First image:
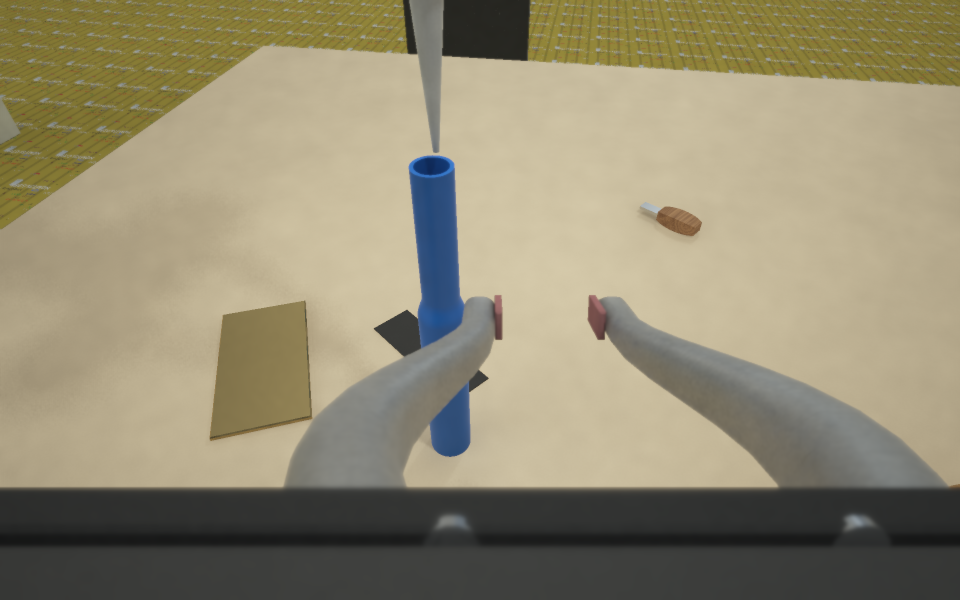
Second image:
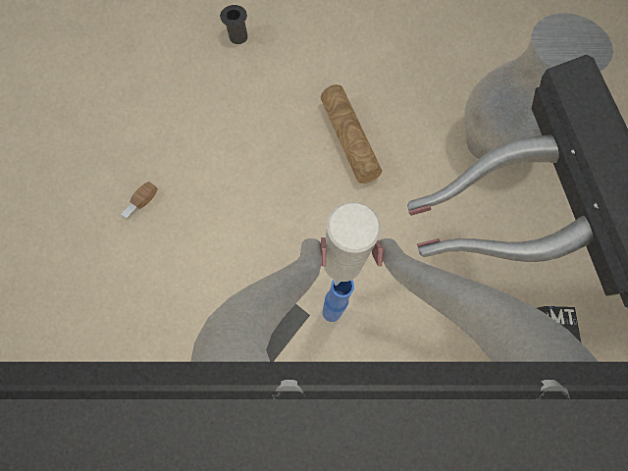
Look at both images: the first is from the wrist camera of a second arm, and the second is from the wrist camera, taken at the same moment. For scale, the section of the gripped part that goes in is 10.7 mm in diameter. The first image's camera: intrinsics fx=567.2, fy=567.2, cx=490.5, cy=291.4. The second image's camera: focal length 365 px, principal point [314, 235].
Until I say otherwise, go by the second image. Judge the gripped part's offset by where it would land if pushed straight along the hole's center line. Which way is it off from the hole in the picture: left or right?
Left

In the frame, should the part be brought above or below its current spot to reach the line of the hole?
Below

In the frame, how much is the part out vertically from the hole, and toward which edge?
0.7 mm, toward the top edge
